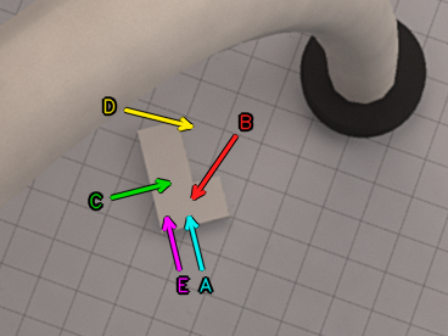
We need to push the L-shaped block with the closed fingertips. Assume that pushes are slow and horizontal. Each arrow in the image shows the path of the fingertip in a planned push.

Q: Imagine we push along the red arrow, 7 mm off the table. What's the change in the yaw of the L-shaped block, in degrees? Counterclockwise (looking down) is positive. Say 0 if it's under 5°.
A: -31
